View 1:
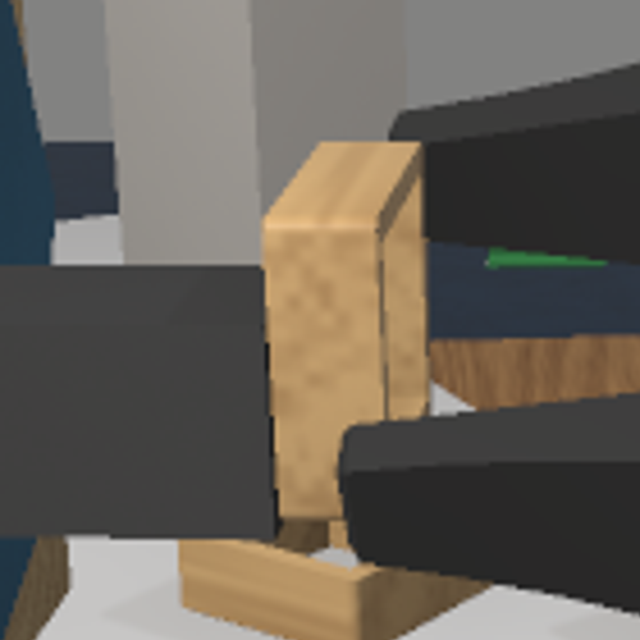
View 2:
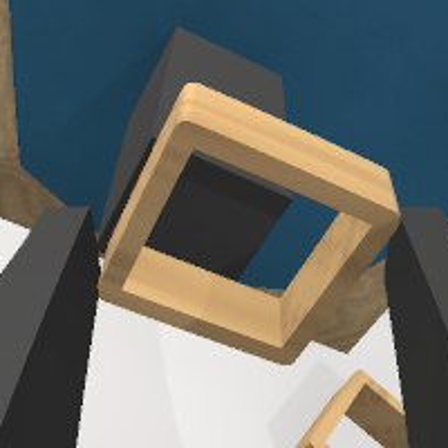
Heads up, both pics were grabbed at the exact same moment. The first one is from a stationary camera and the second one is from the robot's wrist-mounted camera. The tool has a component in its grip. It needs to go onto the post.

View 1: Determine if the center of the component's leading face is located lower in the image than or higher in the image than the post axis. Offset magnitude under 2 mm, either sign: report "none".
higher

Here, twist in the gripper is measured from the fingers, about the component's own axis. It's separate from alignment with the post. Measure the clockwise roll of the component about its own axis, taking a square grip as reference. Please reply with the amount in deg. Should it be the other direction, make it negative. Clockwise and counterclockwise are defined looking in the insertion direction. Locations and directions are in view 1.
26

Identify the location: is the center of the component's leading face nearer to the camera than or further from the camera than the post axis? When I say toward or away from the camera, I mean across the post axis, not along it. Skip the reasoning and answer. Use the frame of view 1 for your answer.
further

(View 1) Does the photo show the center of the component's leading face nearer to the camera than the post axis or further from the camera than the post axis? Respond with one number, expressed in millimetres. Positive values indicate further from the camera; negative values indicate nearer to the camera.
4

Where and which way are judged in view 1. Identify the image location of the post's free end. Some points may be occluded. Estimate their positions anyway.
(290, 398)

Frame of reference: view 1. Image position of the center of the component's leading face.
(300, 324)

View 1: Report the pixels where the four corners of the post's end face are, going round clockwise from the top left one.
(303, 264), (313, 464), (275, 541), (263, 325)

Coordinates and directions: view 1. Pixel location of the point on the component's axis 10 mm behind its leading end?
(389, 325)

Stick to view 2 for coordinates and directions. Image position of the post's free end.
(190, 225)

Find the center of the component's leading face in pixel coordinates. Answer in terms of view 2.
(243, 211)

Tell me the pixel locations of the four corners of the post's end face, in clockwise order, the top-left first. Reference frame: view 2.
(152, 136), (293, 199), (223, 300), (94, 249)

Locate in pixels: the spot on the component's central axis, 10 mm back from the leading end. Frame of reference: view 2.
(242, 250)

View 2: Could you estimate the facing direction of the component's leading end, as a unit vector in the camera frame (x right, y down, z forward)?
[0.02, -0.63, 0.78]

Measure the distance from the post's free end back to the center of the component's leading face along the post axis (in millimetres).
0 mm

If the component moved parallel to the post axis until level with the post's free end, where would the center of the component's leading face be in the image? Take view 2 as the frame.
(243, 209)

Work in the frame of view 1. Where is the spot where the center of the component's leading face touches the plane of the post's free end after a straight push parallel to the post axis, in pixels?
(296, 324)

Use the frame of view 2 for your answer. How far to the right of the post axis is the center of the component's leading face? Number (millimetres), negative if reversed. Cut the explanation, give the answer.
8

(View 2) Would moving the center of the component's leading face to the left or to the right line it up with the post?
left
